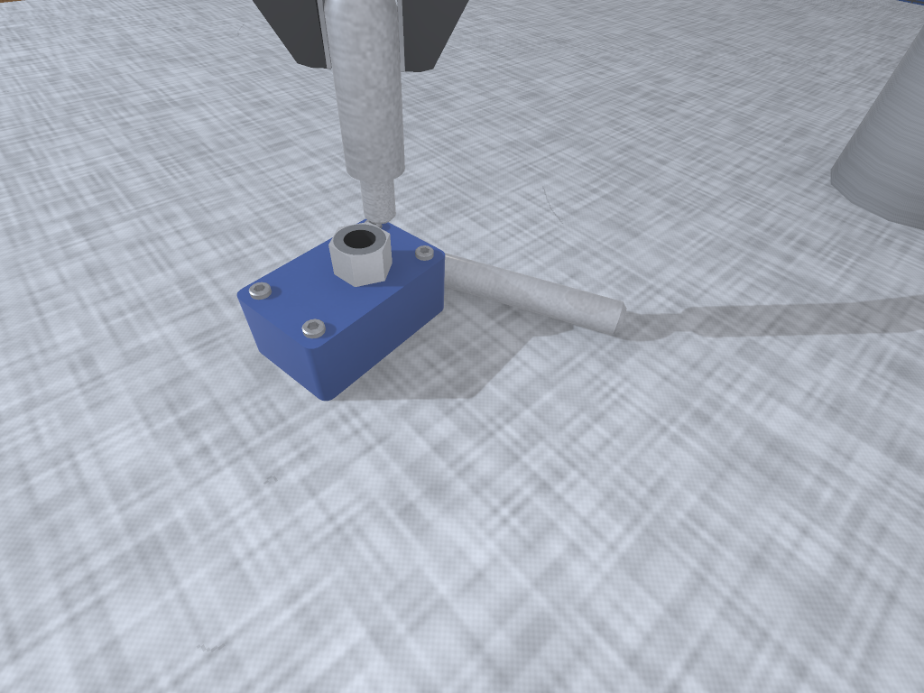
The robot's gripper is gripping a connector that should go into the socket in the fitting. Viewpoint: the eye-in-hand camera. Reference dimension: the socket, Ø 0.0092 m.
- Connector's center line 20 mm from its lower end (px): (373, 143)
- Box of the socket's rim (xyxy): [343, 229, 375, 248]
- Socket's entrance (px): (359, 239)
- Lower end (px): (380, 217)
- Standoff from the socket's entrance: 9 mm
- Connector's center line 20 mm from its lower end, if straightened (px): (373, 143)

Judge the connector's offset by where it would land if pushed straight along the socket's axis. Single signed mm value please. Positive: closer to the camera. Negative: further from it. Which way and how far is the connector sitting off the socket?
5

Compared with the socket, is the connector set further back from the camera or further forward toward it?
Further forward
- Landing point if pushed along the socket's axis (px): (383, 246)
